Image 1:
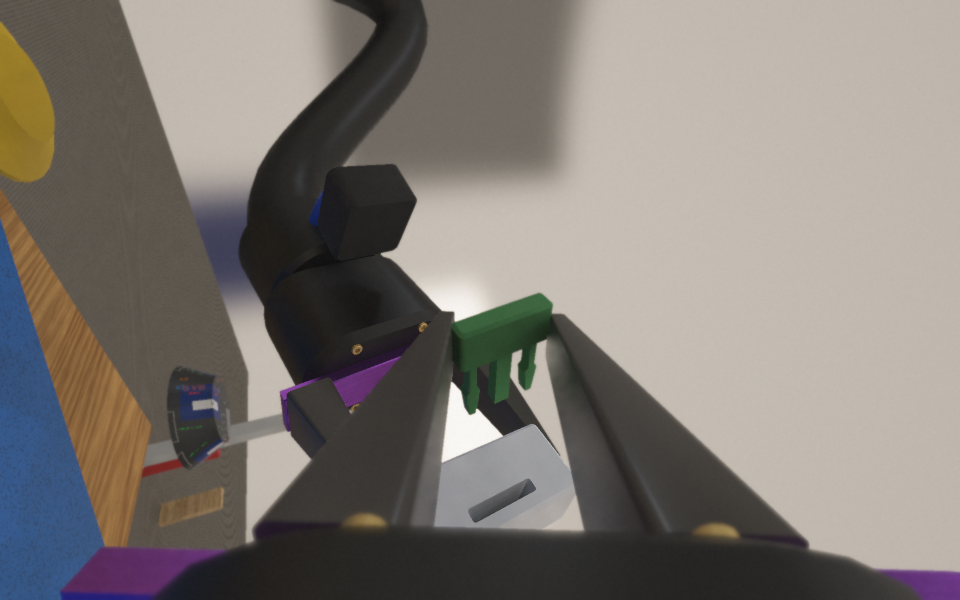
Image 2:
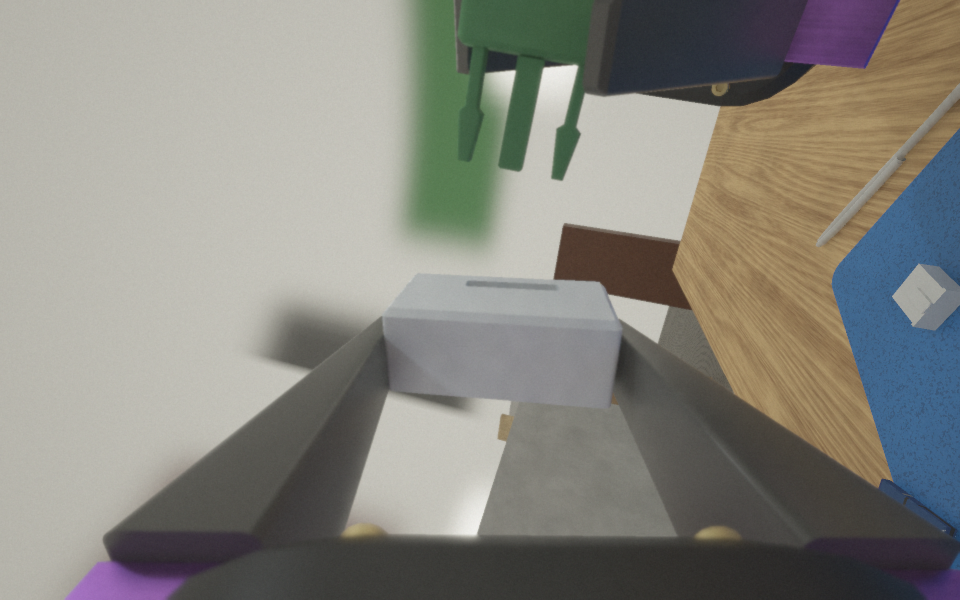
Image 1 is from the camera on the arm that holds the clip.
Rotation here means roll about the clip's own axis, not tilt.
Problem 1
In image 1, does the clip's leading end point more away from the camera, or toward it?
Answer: away

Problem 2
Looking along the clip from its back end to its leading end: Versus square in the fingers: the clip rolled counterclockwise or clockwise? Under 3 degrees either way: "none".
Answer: counterclockwise
